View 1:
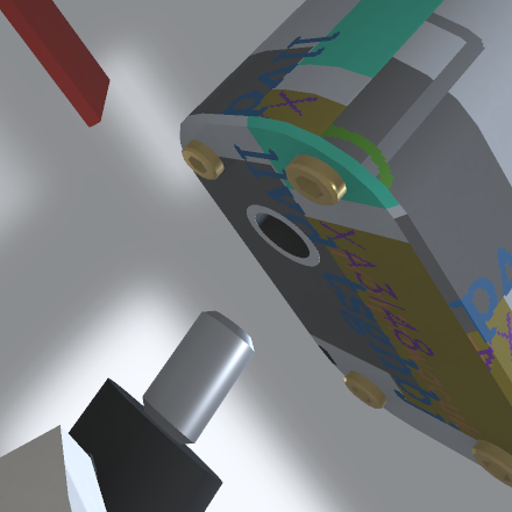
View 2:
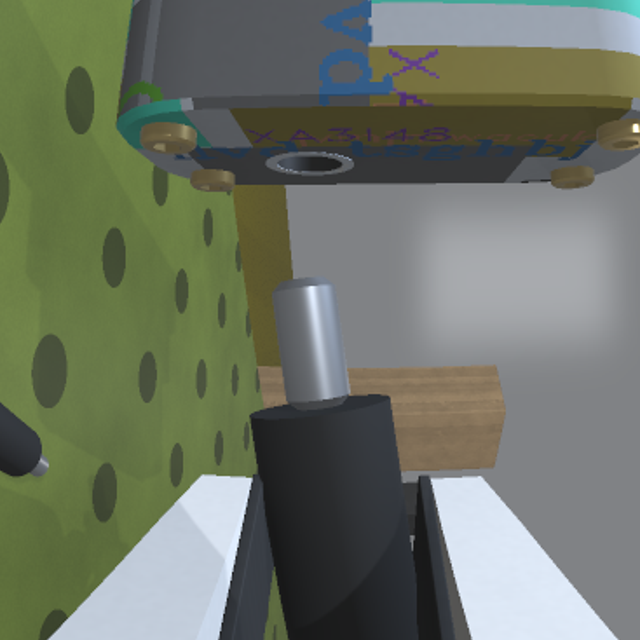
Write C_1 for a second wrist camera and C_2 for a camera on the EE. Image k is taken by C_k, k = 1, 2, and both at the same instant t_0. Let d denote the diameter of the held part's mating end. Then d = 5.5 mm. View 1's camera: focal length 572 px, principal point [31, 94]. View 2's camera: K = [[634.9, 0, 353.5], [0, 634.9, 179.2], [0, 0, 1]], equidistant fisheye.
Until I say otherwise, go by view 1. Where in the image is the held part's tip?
[232, 324]

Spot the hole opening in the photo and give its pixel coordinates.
[281, 235]

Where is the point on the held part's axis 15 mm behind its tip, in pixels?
[135, 466]

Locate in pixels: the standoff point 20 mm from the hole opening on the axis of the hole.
[151, 383]

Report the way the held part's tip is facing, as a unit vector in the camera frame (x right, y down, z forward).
[0.64, -0.74, 0.22]

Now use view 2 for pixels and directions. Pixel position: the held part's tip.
[302, 280]

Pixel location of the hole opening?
[309, 164]

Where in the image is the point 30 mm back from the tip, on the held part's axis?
[351, 606]

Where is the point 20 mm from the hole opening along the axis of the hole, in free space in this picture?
[308, 380]

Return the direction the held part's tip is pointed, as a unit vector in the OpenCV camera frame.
[-0.14, -0.96, 0.23]

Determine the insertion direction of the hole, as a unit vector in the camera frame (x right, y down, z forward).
[0.00, -0.97, 0.23]

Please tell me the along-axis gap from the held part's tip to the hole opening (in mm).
11.1 mm

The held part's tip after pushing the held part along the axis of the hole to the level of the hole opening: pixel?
[304, 155]

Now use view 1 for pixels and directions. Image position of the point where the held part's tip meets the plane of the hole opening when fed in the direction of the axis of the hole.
[304, 241]

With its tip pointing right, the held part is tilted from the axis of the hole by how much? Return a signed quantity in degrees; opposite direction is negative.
-6

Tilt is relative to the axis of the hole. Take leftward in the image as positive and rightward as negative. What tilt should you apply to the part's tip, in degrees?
-6°

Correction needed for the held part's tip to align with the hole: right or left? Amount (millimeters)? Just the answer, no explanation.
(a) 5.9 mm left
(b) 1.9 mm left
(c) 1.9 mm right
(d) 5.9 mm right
b

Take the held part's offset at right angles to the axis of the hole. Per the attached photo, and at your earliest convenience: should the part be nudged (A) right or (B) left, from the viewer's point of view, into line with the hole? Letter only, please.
B

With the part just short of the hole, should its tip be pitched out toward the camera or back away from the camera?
Back away from the camera

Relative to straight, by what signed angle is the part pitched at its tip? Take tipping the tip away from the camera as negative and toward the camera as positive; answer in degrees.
+6°

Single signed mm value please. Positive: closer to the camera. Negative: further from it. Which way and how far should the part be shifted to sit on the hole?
-2.5
